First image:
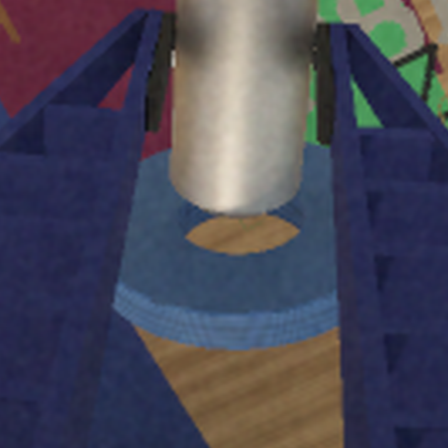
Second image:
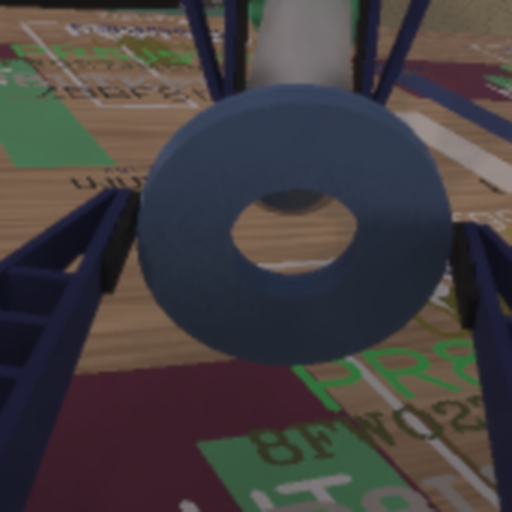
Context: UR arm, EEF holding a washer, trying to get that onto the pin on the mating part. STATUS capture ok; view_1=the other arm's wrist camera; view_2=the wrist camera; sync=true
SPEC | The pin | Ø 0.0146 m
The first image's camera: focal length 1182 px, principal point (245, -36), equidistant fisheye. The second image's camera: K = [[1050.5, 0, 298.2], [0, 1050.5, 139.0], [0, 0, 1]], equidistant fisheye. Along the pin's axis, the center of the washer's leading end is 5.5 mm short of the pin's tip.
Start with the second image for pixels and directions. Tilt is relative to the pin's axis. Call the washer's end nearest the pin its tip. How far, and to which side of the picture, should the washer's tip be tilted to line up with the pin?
6° to the right
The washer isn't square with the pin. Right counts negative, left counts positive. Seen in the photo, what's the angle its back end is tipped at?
-6°
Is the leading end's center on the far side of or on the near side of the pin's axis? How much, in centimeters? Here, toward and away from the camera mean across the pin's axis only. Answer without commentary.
0.3 cm to the far side
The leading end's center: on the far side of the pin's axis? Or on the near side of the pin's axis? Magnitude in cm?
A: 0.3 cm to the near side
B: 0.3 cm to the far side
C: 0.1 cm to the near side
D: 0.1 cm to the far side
B
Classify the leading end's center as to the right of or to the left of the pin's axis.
Right
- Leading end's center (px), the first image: (241, 215)
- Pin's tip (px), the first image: (234, 191)
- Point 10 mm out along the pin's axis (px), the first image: (229, 261)
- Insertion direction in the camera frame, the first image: [0.06, -0.92, -0.40]
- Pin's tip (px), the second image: (288, 173)
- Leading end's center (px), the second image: (293, 221)
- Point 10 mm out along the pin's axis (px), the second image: (283, 218)
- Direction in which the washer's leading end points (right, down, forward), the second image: [-0.05, -0.48, 0.88]
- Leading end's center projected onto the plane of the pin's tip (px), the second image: (295, 197)
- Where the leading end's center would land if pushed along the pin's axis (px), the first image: (244, 176)
